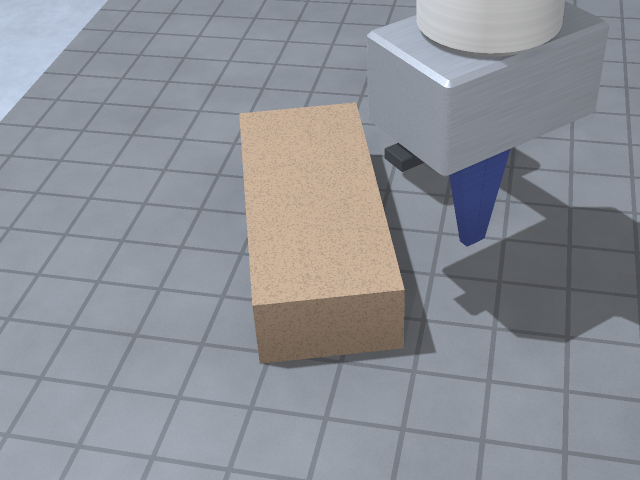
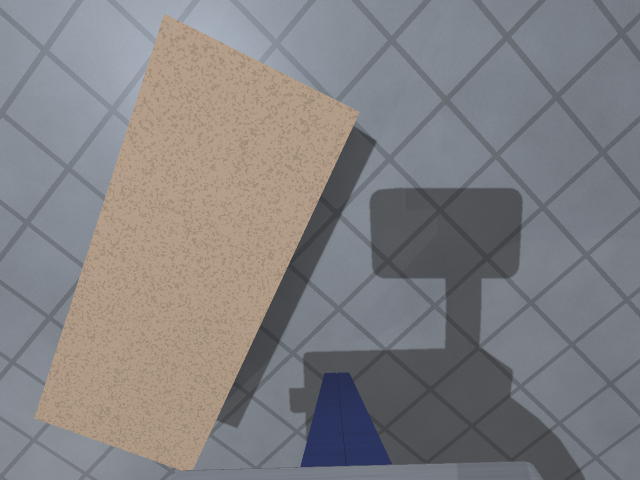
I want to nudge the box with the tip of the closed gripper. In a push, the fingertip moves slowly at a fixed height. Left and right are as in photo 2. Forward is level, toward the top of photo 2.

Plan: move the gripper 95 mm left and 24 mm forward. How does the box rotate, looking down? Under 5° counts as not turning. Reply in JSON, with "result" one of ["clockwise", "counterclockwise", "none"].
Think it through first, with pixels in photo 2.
The push goes from [336, 376] to [114, 327].
In photo 2, it goes mostly left.
The center of mass is at [197, 265].
The push's line passes below the center of mass.
Pushing left, below the center of mass, turns it clockwise.
Answer: {"result": "clockwise"}
